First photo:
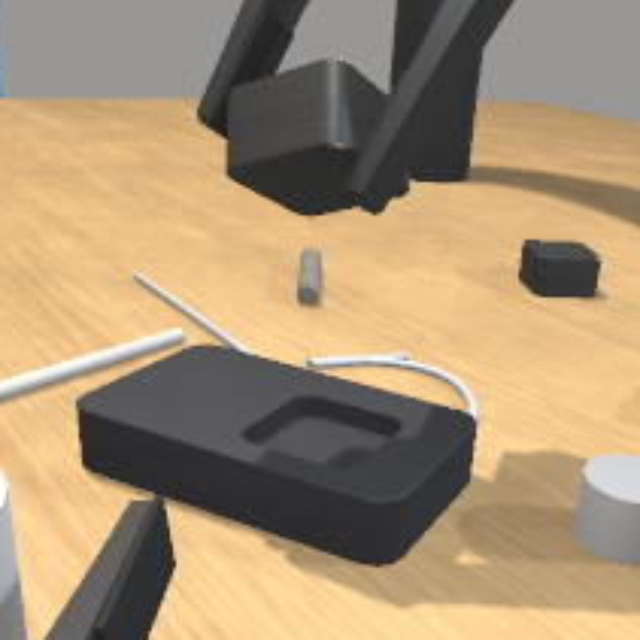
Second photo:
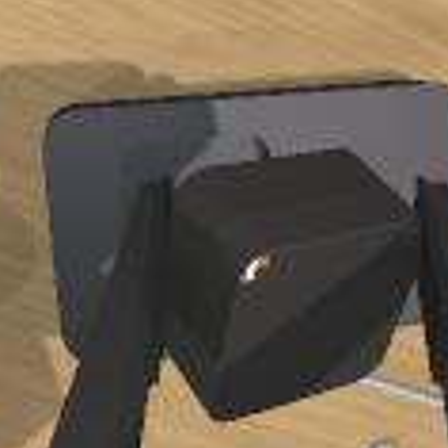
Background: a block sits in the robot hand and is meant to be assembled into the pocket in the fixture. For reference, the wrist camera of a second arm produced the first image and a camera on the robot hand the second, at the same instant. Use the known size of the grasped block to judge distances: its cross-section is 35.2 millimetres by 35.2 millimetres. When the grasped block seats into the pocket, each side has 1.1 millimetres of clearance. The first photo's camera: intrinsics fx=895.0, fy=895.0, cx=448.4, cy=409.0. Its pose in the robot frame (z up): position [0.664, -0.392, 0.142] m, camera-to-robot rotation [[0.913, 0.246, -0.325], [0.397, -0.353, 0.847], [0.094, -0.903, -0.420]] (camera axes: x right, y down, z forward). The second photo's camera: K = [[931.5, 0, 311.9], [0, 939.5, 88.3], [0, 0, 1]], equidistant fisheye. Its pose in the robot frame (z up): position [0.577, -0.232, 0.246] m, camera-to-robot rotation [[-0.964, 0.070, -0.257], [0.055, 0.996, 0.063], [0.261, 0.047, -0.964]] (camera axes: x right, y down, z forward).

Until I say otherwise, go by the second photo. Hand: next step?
Swing the block's tail end 20° left and 27° up in the image, pivoting on its leading end. Turn it 5° counterclockwise, as seen from its tail end. Move the block 1.1 mm right and 8.1 mm down in the image. Then push it straight in.
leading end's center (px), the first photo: (319, 183)
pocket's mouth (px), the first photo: (324, 429)
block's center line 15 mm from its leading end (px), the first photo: (320, 127)
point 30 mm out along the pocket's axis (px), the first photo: (328, 332)
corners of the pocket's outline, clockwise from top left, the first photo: (232, 437), (303, 392), (410, 421), (349, 473)
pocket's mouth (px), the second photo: (199, 215)
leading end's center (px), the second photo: (253, 244)
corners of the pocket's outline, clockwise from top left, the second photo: (117, 144), (269, 132), (278, 281), (130, 297)
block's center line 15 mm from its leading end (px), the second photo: (301, 301)
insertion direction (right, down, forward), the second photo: [-0.26, -0.05, 0.96]
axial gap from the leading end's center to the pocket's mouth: 71.8 mm
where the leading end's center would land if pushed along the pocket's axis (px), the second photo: (194, 182)
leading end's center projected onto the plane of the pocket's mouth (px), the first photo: (311, 440)

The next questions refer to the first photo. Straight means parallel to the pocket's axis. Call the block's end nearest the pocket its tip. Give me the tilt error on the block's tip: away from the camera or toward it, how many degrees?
Toward the camera, 34°
